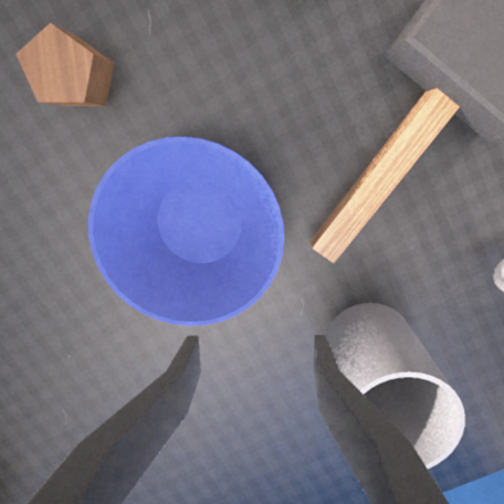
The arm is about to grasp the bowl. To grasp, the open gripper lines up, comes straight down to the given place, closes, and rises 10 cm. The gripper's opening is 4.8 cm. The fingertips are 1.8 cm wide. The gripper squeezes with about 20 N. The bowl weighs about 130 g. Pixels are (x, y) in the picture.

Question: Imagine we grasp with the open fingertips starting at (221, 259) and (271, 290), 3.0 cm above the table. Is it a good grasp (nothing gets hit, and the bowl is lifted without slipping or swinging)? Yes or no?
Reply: No
